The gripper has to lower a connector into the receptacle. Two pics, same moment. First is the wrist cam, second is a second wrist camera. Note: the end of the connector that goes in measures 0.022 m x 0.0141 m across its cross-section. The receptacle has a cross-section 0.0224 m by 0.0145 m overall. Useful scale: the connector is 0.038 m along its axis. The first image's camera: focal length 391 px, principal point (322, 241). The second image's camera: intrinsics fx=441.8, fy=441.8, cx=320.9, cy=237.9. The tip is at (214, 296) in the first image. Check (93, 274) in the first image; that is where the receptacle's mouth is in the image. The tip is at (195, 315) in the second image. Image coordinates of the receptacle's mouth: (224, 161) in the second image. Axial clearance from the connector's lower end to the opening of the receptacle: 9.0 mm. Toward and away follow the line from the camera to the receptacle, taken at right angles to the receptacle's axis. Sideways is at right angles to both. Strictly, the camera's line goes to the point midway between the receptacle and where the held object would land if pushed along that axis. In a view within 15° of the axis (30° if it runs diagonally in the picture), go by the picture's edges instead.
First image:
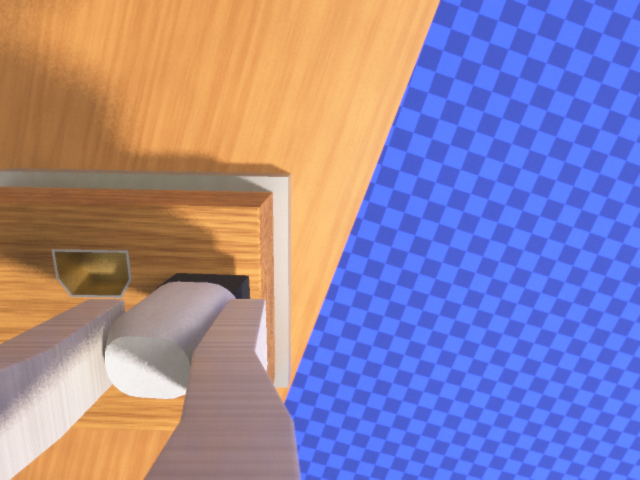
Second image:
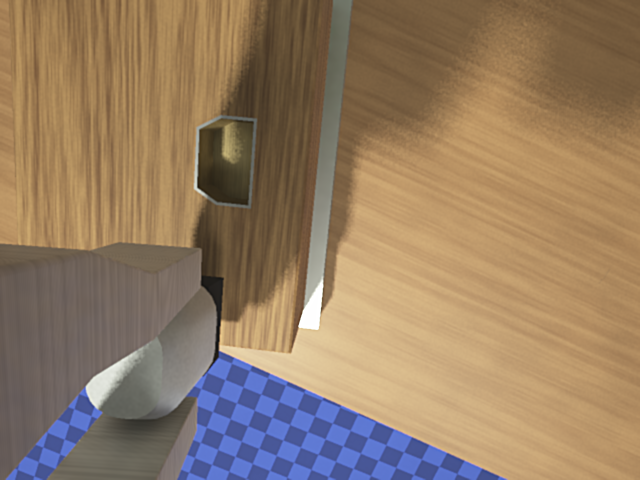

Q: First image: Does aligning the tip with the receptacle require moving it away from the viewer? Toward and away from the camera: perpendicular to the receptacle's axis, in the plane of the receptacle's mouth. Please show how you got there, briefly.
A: The first image: tip at (214, 296), receptacle at (93, 274)
The second image: tip at (195, 315), receptacle at (224, 161)
Let g be the gap along the axis, d the offset away from the first image's camera, and s the offset downward in the first image
s ≈ 29.2 mm
In the first image it looks -22.0 mm out along the axis: 0.58 g + 0.8 d - 0.14 s = -22.0
In the second image it looks 39.8 mm across the axis (down is positive): -0.85 d + 0.52 s = 39.8
Solving: g = 9.1 mm, d = -29.0 mm
Answer: Yes
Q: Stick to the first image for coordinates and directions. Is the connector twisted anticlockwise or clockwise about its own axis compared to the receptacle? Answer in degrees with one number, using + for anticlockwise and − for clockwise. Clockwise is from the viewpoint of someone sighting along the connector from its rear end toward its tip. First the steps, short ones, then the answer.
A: Across its tip, its midline runs from (179, 294) to (250, 297)
Matched to the receptacle, that would run from (179, 293) to (250, 298)
So it's rolled about 1° anticlockwise
Answer: 1
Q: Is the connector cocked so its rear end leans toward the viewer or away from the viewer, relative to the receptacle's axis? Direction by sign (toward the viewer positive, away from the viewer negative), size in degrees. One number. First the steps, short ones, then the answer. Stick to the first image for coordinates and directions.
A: Tip at (214, 296)
30 mm back along its center line: (166, 348)
If it were straight, that would be at (179, 348)
The difference has a component of 9.6 px away from the viewer
At about 4.03 px/mm, that's 9.6 / 4.03 = 2.4 mm
Its rear end leans asin(2.4 / 30) = 5° that way, so its tip points toward the viewer
Answer: -5
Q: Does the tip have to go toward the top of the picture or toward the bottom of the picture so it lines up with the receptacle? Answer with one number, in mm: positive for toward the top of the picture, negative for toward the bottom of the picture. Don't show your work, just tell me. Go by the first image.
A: 29.2
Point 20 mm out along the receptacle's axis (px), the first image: (51, 299)
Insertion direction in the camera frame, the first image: [0.00, -0.26, 0.97]
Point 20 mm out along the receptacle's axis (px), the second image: (199, 163)
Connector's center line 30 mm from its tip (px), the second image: (143, 354)
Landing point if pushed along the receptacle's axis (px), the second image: (206, 303)
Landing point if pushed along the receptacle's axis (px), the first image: (222, 285)
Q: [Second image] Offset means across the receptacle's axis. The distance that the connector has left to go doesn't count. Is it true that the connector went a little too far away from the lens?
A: Yes
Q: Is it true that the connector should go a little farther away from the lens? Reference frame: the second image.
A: No
